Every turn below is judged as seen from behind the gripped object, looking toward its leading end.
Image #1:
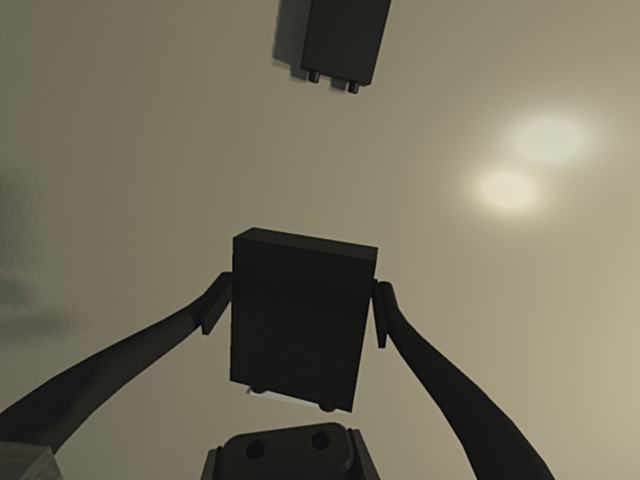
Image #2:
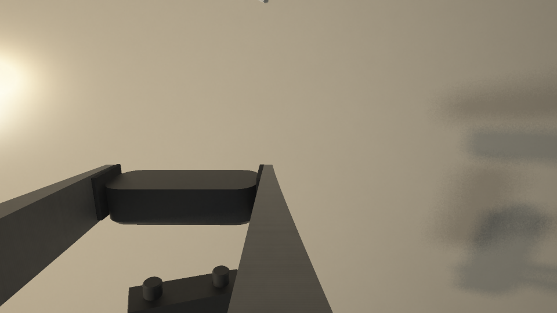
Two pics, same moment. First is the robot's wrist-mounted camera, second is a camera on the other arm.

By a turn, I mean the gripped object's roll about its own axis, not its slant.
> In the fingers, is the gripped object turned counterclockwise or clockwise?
Clockwise

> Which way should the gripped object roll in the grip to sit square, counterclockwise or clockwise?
Counterclockwise
